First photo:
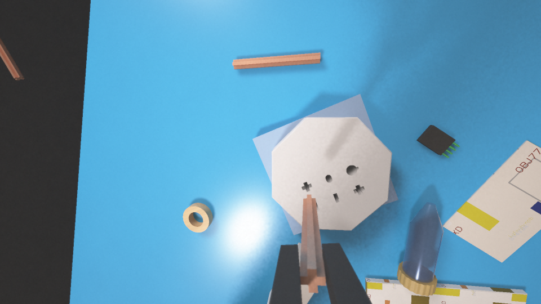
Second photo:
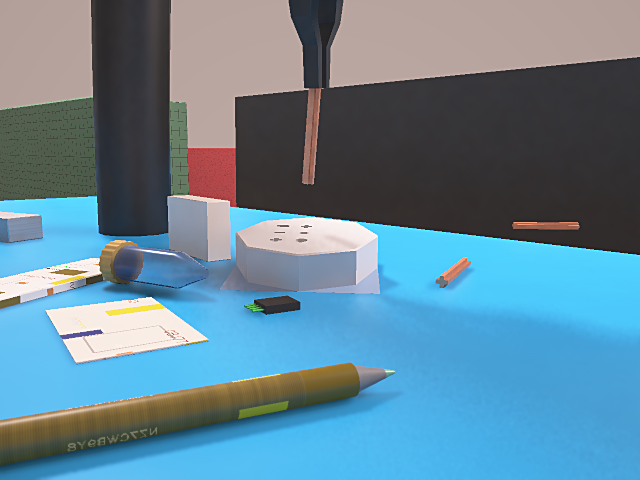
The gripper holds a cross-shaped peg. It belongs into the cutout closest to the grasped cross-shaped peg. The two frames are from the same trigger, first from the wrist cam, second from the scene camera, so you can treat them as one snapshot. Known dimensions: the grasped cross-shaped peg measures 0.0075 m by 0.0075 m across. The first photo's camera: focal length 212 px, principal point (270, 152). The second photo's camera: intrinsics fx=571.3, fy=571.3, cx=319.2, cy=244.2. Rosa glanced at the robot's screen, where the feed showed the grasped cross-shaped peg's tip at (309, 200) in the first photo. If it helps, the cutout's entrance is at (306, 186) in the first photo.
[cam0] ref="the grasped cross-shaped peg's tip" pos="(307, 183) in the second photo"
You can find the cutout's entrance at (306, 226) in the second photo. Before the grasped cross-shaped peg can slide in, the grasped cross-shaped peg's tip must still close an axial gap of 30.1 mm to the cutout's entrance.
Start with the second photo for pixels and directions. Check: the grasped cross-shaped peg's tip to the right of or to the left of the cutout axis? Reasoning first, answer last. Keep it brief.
Tip at (307, 183), cutout at (306, 226)
Gap along the axis ≈ 30.1 mm
Pushed straight in, it lands at (308, 226)
Its miss has a component of 1.8 px right
Scale that way ≈ 1.44 px/mm
Offset = 1.8 / 1.44 = 1.2 mm
=> right
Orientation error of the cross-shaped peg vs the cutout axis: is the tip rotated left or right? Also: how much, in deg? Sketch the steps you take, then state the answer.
Tip at (307, 183)
50 mm back along its center line: (313, 108)
If it were straight, that would be at (307, 108)
The difference has a component of 5.9 px right
At about 1.52 px/mm, that's 5.9 / 1.52 = 3.9 mm
Its back end leans asin(3.9 / 50) = 4° that way, so its tip points left
=> 4 degrees left
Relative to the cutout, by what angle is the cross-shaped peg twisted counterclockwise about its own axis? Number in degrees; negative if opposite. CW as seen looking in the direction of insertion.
-18
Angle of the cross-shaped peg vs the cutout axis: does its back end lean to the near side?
no
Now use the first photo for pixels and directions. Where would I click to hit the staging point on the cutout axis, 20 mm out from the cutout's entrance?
(309, 196)
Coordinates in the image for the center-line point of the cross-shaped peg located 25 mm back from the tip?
(310, 216)
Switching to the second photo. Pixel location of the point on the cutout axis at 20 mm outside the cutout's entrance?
(306, 198)
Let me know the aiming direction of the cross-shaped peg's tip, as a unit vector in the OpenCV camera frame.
[-0.08, 0.97, 0.23]
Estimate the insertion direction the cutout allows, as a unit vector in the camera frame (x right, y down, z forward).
[0.00, 0.96, 0.28]
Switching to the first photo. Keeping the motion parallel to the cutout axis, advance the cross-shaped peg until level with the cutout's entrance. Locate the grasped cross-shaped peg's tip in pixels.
(305, 185)
